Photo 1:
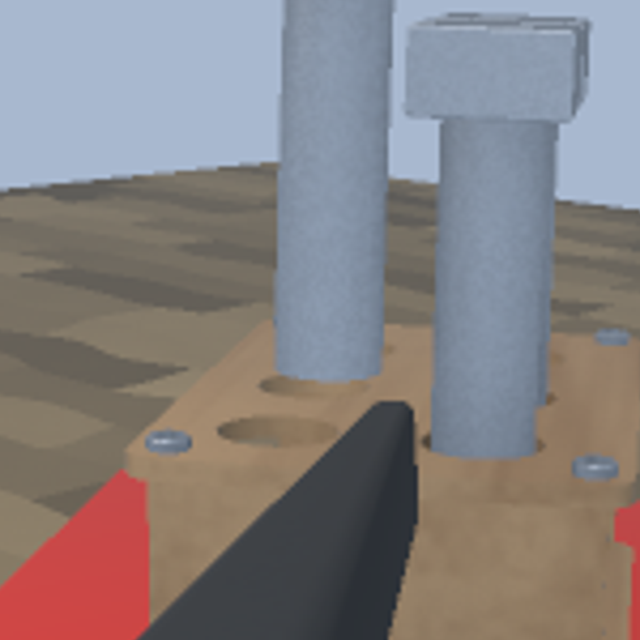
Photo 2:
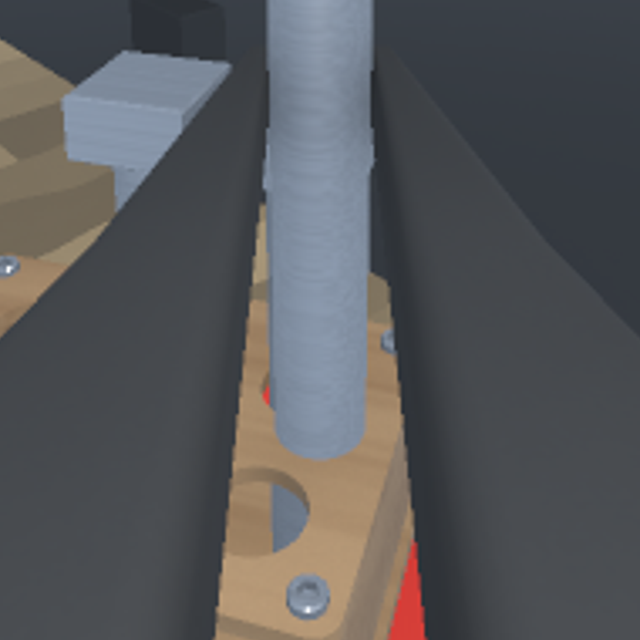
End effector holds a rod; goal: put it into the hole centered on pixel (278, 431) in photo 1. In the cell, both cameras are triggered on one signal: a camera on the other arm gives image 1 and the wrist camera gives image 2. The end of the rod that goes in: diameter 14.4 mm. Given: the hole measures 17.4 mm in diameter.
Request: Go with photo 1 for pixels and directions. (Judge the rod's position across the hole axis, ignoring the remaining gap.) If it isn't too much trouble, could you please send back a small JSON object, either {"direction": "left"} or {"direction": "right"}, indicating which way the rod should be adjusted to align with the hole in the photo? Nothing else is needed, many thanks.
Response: {"direction": "left"}
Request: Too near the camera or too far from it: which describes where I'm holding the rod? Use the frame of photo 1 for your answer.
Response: Too near the camera.
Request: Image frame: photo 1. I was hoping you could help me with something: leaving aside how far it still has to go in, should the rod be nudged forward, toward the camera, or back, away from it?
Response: back
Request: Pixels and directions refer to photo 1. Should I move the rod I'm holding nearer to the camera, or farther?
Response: I should move it farther.
